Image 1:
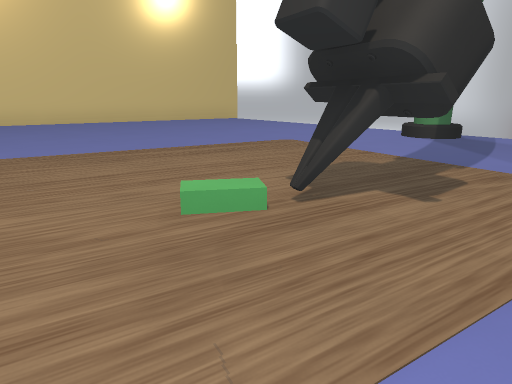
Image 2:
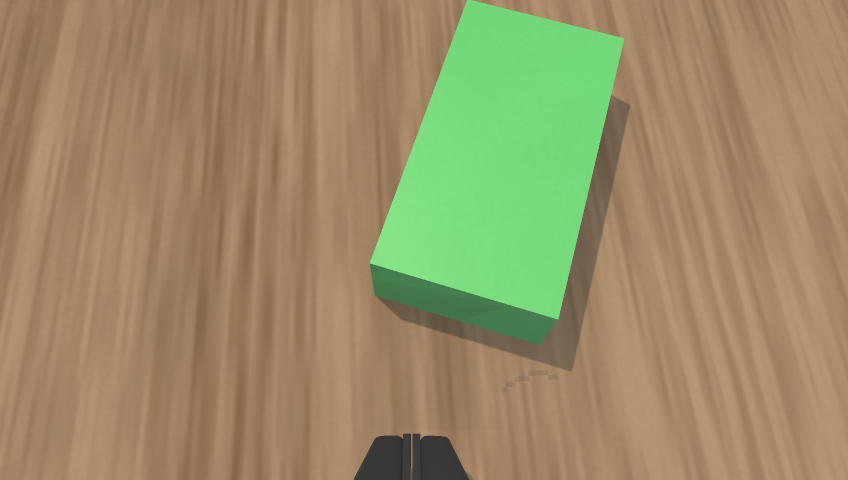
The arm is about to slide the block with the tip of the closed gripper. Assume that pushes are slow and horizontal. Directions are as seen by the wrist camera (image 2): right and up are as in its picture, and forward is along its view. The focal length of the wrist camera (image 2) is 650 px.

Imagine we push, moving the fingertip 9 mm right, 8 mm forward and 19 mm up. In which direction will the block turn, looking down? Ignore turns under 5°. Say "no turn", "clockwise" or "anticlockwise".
no turn

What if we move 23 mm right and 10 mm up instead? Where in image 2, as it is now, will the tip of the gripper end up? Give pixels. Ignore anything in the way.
[607, 359]
